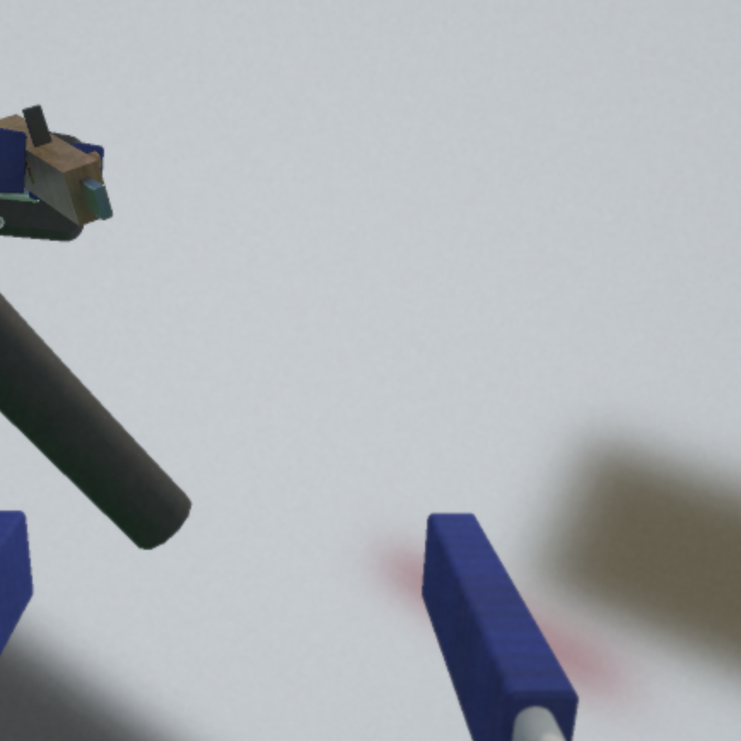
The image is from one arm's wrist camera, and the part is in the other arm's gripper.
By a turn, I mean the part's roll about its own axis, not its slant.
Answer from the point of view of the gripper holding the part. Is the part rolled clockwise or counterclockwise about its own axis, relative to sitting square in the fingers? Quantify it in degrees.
Clockwise, 26°
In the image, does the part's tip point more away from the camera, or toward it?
Toward
